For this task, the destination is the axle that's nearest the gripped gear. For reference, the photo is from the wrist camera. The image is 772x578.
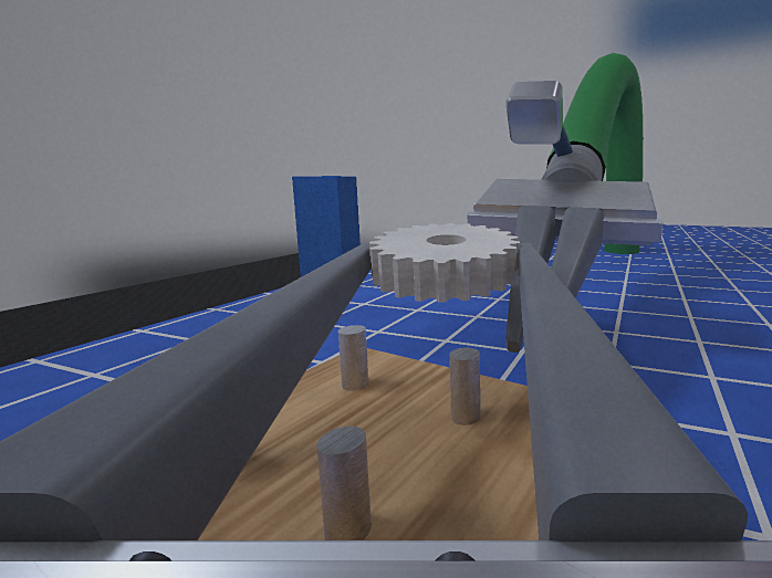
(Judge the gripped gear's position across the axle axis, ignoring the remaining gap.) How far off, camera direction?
8.3 mm too far from the camera.
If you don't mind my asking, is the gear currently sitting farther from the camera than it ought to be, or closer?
farther
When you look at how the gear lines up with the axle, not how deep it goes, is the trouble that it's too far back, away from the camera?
Yes
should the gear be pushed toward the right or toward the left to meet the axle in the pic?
toward the right
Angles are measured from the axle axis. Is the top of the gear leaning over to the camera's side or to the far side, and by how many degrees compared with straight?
To the camera's side, 7.6 degrees.
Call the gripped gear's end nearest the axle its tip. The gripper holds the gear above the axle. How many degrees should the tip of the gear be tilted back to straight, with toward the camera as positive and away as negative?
+7.6°
